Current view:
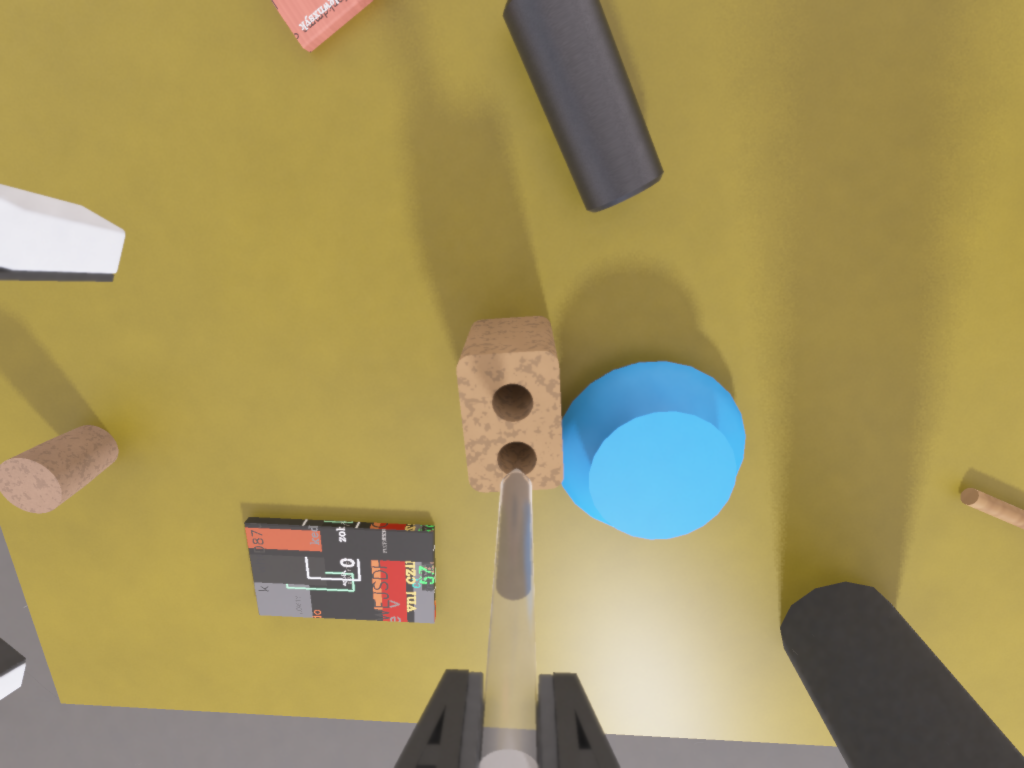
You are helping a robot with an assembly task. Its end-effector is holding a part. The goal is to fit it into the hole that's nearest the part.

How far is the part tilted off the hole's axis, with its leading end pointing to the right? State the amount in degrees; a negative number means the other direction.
0.1
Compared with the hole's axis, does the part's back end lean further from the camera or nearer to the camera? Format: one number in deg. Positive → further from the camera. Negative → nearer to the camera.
0.0
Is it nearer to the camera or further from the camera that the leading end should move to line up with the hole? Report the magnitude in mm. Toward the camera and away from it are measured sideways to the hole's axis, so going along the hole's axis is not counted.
1.7 mm further
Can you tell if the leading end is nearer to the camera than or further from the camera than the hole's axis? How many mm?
1.7 mm nearer
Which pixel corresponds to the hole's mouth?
(516, 459)
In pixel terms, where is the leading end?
(516, 471)
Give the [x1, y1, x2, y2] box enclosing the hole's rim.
[497, 441, 536, 476]
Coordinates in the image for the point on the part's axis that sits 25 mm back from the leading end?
(515, 519)
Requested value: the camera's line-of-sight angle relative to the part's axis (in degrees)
30.0
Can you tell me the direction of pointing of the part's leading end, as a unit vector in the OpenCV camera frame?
[0.02, -0.35, 0.94]
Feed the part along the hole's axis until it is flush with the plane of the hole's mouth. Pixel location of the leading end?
(516, 454)
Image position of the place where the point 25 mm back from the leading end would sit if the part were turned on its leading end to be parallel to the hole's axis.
(515, 519)
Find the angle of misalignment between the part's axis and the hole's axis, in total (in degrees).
0.1
